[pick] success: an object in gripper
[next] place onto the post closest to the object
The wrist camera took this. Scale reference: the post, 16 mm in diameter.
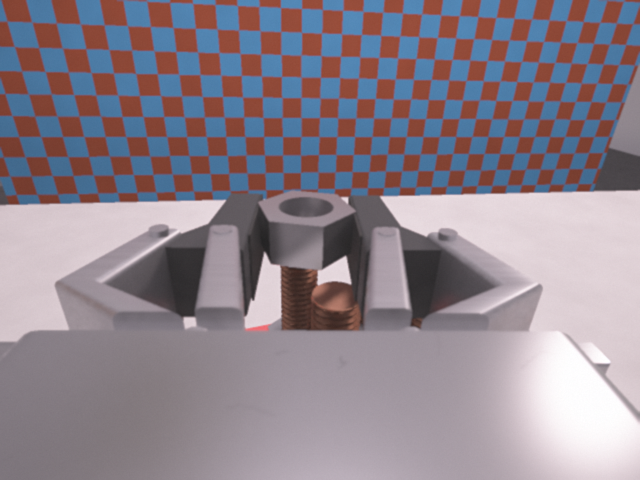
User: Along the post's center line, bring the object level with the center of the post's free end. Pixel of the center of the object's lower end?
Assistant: [305, 281]
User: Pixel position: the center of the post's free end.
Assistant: [336, 293]
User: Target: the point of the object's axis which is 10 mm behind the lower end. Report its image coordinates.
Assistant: [306, 217]
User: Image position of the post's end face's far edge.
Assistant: [336, 281]
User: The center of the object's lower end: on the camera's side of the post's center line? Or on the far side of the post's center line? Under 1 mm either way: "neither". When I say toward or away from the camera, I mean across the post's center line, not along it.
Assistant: far side
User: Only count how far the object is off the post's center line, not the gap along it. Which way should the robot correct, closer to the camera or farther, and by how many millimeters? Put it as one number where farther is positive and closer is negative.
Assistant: -6.5 mm
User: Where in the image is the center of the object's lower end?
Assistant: [305, 247]
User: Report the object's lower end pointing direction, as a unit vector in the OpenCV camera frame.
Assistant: [-0.03, 0.89, 0.45]
